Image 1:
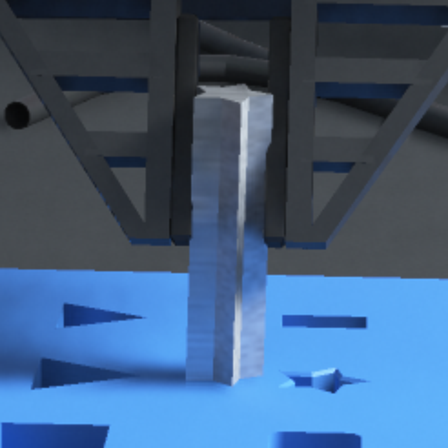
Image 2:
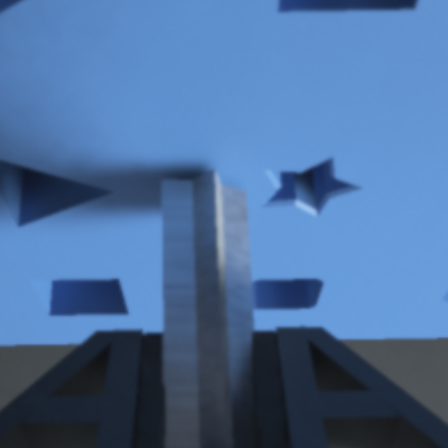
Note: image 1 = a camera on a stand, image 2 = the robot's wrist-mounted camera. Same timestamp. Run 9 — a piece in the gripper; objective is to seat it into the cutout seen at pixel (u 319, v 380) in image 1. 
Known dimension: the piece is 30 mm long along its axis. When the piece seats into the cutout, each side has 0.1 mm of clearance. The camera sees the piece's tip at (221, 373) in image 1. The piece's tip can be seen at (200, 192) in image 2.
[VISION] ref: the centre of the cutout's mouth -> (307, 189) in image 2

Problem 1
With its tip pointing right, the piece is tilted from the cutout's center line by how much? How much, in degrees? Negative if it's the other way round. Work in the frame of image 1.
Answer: -1

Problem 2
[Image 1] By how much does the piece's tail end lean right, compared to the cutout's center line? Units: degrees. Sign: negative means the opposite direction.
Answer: 1

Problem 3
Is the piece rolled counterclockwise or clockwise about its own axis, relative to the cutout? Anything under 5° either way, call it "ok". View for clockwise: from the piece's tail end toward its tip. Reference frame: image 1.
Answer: ok

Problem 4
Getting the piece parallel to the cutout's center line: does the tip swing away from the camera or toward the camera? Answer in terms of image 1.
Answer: toward

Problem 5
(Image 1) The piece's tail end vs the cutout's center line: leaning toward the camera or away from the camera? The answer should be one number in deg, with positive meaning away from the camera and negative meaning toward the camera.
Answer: -3

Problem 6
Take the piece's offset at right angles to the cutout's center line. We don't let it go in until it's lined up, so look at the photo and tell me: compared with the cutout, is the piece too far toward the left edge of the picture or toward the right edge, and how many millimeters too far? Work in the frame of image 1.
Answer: Toward the left edge, 10 mm

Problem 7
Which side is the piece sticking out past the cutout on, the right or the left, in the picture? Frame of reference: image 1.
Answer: left

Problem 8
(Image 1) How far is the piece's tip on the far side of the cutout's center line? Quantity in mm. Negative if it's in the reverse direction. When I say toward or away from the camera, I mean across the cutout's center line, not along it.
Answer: 0
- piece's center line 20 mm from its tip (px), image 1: (226, 188)
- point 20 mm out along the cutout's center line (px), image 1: (323, 192)
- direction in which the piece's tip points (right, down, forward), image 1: [-0.04, 0.97, 0.24]
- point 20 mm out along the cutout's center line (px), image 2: (324, 388)
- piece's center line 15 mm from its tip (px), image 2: (205, 341)
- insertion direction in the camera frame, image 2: [-0.02, -0.92, 0.39]
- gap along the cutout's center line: 0 mm
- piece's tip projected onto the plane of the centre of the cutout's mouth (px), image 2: (200, 189)
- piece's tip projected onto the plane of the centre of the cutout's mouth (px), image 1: (221, 377)
